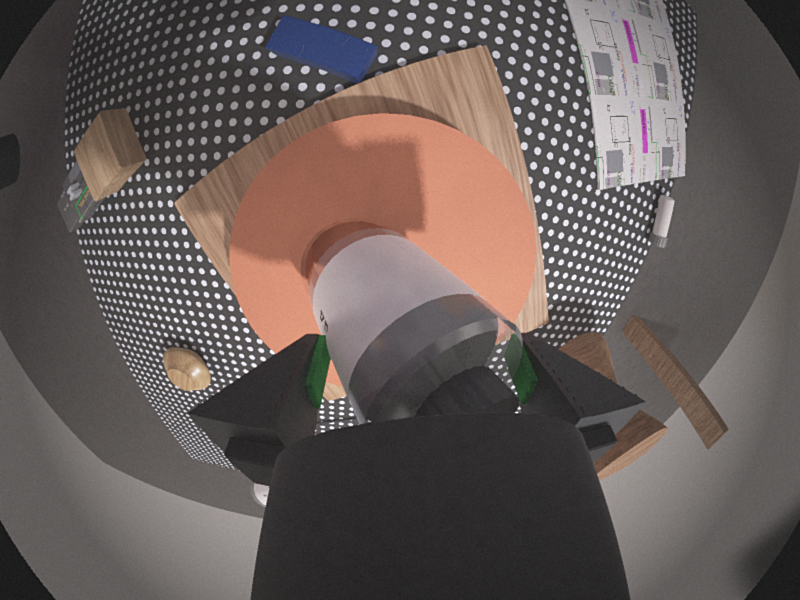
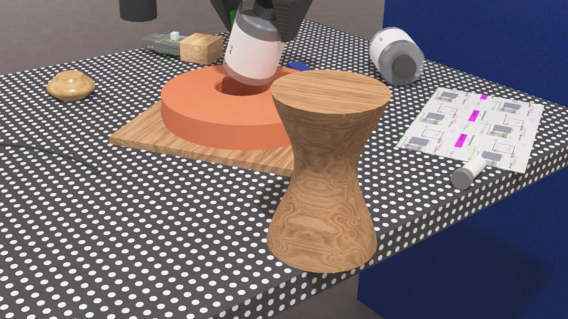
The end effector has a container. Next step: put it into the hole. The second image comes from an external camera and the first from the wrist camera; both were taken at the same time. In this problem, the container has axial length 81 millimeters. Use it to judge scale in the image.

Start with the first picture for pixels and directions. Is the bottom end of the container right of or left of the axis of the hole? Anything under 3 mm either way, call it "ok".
Right
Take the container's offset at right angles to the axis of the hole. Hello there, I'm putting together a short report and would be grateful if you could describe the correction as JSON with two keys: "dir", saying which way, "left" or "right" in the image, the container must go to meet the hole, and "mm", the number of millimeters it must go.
{"dir": "left", "mm": 5}
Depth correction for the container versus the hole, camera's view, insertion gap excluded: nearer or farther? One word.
farther
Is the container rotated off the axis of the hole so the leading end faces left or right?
Left
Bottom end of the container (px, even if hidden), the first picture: (367, 284)
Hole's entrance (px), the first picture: (357, 274)
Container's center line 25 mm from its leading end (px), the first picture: (390, 315)
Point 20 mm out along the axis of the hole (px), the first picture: (355, 295)
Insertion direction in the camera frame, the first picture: [-0.08, -0.55, 0.83]
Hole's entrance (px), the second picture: (241, 85)
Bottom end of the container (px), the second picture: (248, 70)
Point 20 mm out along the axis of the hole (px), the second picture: (241, 67)
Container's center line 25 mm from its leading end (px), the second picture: (254, 50)
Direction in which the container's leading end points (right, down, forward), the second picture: [-0.28, 0.70, 0.65]
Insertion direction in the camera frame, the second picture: [-0.03, 0.89, 0.46]
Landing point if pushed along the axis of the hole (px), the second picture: (248, 85)
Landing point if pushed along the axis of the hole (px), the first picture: (367, 266)
